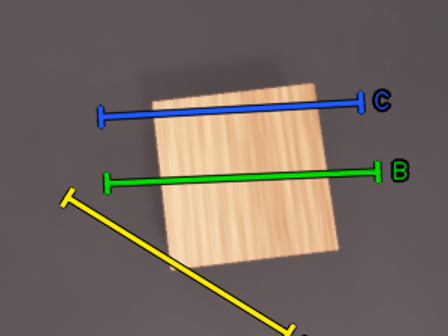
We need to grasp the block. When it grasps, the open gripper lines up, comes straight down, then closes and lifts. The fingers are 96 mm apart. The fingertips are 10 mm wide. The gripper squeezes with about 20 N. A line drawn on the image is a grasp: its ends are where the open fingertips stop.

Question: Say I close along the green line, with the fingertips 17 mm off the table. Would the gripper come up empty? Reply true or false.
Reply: false
